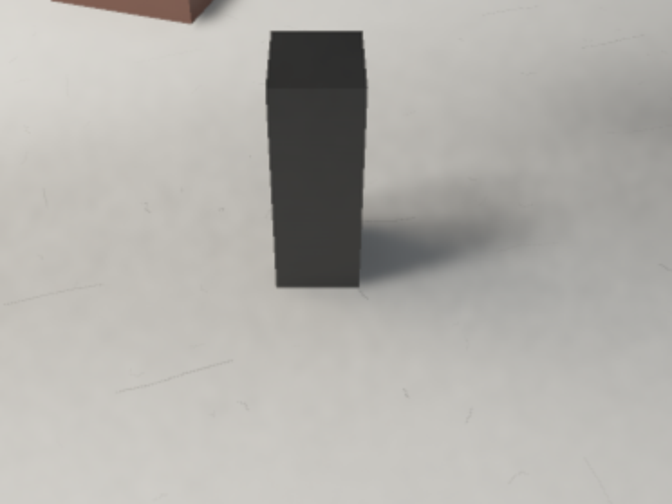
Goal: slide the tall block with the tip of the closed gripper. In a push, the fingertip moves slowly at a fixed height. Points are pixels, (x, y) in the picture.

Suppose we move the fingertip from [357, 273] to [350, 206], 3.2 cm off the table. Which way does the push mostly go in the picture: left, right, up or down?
up

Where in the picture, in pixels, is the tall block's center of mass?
[317, 165]

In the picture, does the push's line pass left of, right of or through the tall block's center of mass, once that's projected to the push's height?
Right of it

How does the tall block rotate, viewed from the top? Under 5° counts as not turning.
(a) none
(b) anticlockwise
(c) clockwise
b
